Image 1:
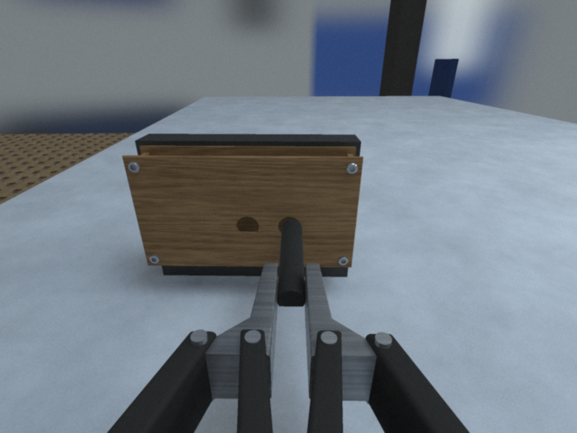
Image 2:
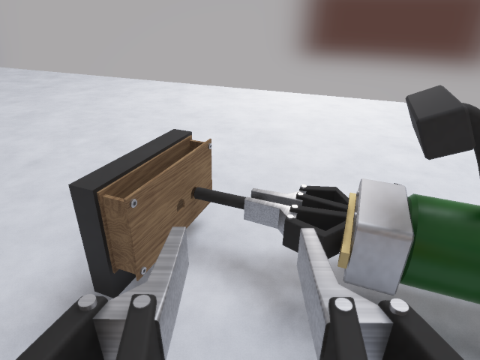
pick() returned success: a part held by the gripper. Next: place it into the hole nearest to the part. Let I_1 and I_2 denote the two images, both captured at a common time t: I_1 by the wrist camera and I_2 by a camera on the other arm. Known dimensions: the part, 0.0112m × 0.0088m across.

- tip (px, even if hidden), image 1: [291, 227]
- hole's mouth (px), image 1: [289, 227]
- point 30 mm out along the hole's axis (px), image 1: [288, 257]
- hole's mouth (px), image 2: [194, 193]
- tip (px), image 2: [196, 192]
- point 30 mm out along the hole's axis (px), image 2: [225, 200]
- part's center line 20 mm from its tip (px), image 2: [217, 197]
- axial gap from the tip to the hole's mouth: 1.6 mm
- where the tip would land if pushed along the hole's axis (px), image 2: [195, 192]
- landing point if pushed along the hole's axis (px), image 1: [291, 226]
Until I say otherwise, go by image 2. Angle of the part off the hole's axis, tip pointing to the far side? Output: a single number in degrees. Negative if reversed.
0
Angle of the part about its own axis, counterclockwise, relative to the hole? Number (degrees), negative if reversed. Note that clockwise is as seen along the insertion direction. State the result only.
0
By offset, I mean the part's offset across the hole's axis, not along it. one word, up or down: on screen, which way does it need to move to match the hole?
down
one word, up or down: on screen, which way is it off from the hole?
up
